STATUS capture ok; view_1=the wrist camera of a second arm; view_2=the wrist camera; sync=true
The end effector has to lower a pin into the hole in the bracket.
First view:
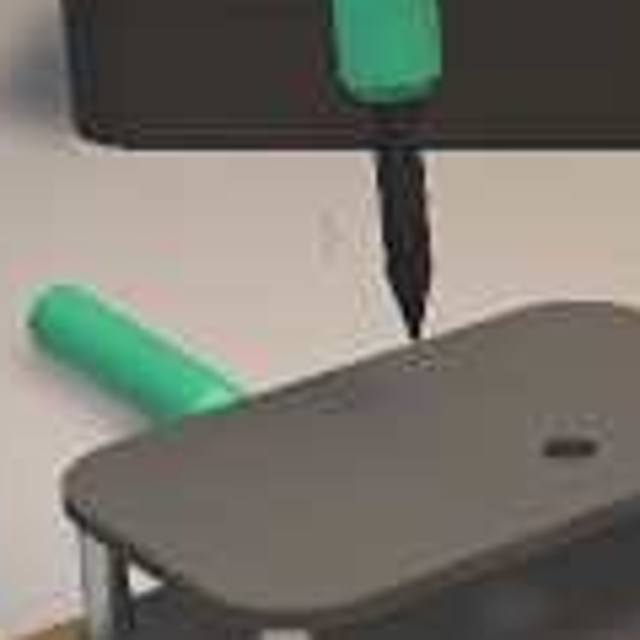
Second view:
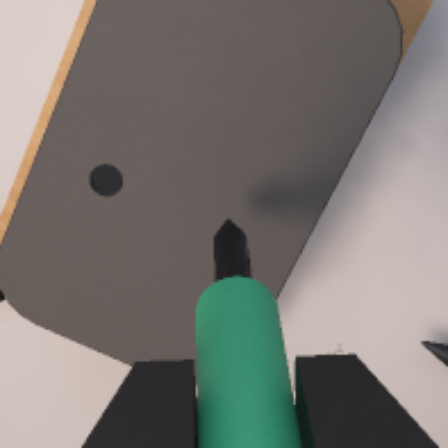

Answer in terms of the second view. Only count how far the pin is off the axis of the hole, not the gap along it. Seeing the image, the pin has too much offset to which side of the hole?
The right
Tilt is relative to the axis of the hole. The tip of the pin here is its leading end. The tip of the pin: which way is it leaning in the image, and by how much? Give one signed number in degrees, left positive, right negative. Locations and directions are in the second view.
5.3°
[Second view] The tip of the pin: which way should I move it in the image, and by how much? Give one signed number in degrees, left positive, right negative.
-5.3°
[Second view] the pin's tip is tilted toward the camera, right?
yes
